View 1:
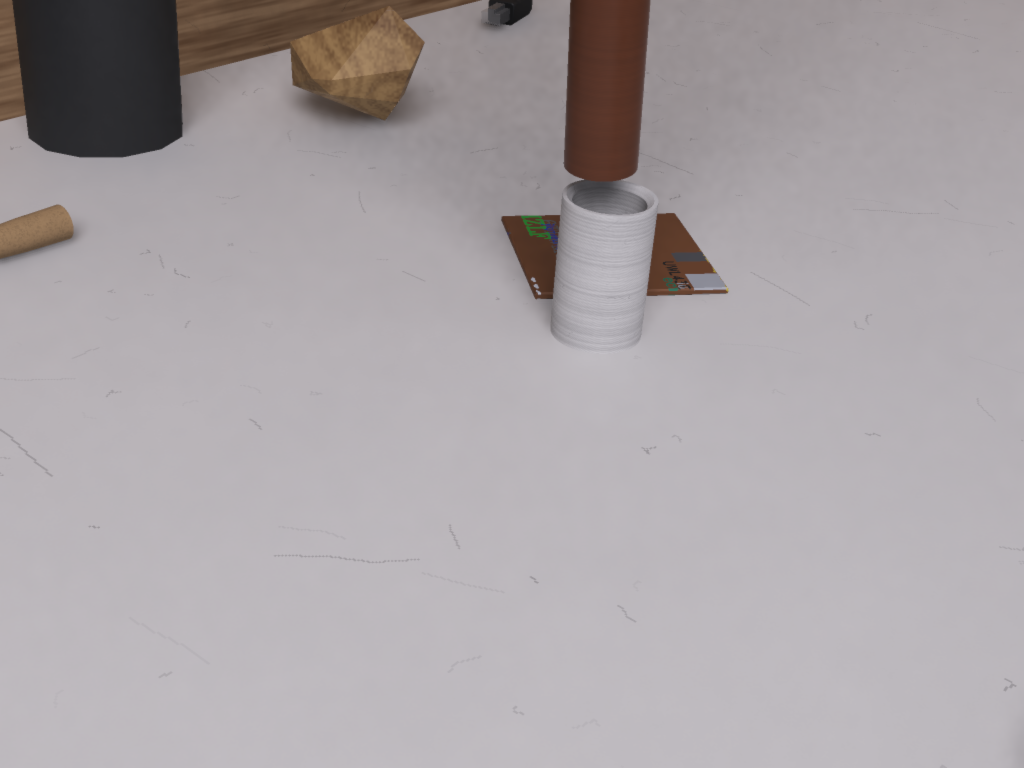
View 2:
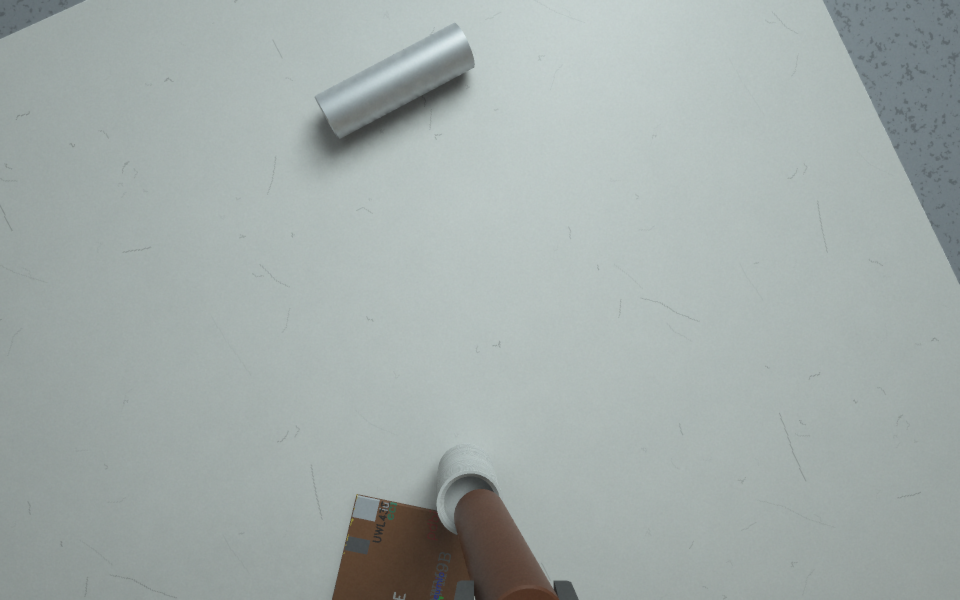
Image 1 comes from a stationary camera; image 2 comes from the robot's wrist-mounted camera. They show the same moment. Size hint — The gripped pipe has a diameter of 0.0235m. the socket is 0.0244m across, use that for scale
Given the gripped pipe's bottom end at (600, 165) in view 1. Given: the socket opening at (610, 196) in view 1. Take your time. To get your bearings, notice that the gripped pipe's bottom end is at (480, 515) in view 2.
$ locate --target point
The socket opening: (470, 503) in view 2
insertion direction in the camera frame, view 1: [-0.06, 0.86, 0.51]
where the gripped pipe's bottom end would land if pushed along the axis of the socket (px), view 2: (478, 506)

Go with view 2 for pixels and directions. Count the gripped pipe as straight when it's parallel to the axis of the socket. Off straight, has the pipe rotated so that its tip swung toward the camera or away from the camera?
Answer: Away from the camera

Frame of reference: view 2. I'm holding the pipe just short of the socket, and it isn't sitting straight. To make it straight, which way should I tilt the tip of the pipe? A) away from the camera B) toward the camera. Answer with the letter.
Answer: B

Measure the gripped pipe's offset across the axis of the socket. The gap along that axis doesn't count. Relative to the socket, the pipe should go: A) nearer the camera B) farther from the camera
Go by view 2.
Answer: A

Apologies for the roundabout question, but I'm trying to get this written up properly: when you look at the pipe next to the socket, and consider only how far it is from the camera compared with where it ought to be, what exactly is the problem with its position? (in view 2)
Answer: It's too far from the camera

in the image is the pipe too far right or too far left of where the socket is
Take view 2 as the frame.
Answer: too far right

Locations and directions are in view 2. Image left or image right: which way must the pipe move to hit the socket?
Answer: Image left
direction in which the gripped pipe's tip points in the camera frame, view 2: [-0.14, 0.05, 0.99]
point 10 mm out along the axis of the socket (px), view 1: (613, 167)
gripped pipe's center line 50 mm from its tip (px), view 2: (499, 562)
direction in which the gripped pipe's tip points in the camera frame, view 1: [-0.01, 0.82, 0.57]
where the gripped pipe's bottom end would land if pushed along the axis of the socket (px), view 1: (597, 196)

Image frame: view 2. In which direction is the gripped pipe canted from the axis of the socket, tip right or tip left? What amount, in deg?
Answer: left, 5°

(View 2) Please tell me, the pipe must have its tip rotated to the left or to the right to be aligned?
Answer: To the right.
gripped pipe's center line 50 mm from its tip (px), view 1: (609, 10)

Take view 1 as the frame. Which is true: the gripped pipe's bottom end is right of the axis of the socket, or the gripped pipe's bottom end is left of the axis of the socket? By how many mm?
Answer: left, 4.1 mm

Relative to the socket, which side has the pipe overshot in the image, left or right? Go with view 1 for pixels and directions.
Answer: Left

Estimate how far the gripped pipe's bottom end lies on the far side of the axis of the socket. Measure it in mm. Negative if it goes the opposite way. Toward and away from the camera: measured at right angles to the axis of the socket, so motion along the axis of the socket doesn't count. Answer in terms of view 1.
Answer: -0.7
